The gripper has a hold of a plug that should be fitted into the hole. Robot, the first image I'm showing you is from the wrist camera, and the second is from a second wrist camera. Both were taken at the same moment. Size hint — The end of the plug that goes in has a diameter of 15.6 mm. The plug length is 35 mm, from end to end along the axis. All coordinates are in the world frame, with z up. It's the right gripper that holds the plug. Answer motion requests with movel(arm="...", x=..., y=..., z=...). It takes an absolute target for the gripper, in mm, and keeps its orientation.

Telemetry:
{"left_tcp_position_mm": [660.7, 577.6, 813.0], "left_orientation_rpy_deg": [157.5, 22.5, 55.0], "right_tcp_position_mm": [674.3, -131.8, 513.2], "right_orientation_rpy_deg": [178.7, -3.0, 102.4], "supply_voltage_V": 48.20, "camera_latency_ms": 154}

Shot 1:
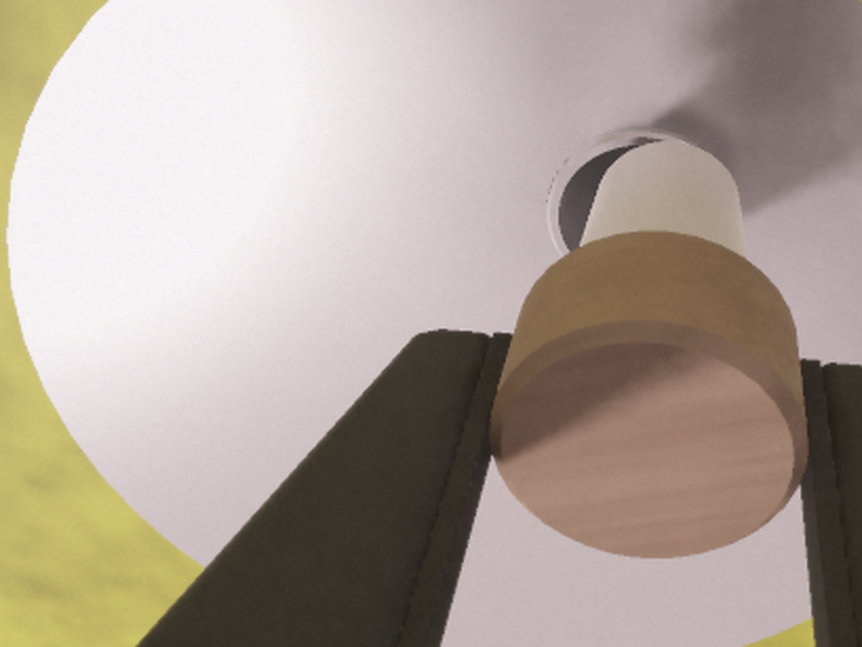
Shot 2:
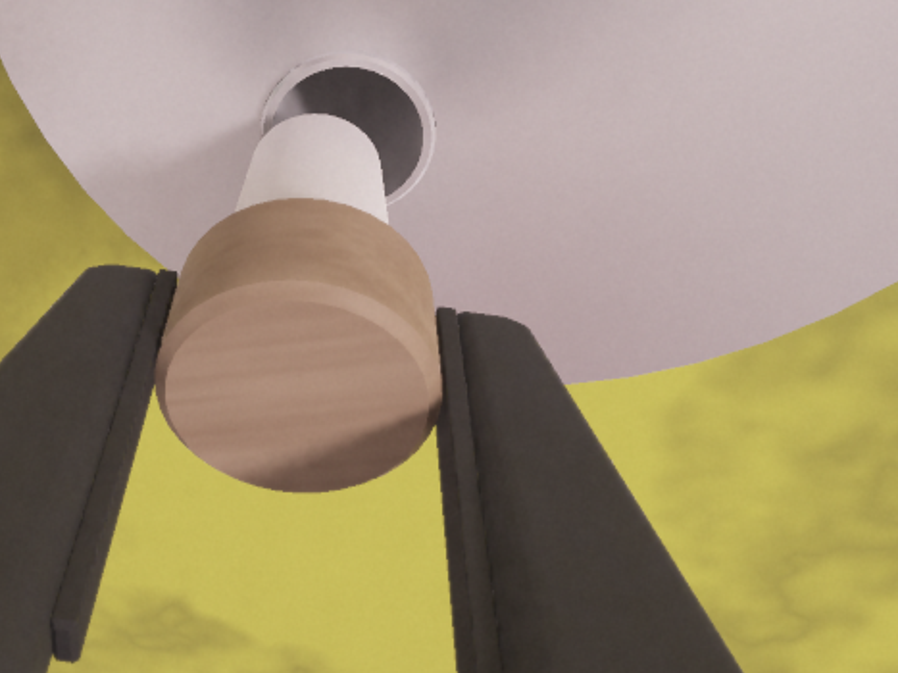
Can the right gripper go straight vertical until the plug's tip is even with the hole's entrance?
movel(arm="right", x=674.3, y=-131.8, z=510.4)
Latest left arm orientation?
[157.5, 22.5, 55.0]
